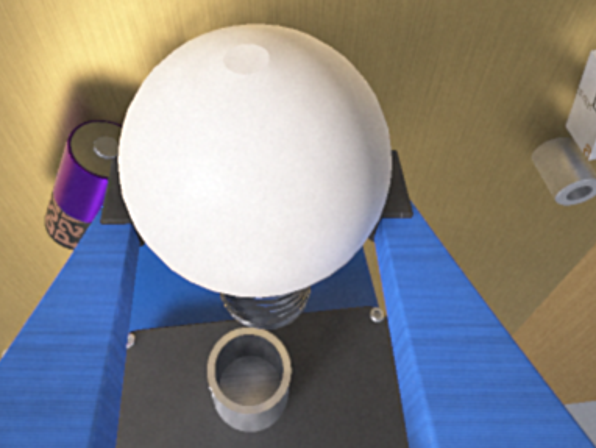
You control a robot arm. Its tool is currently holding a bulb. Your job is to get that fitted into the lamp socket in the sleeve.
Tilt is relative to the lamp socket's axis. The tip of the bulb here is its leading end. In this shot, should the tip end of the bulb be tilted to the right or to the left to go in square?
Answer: It should be tilted to the left.
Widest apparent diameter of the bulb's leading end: 83 px
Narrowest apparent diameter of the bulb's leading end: 78 px
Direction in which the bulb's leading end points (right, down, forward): [0.06, 0.64, 0.77]

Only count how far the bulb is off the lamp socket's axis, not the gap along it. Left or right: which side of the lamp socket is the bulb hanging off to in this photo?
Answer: right

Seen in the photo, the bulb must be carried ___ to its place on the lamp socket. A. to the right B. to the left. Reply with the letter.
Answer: B
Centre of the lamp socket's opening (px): (248, 368)
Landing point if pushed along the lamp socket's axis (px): (265, 366)
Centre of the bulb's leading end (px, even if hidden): (265, 286)
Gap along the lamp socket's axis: 70.1 mm
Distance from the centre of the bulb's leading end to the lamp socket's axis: 6.3 mm
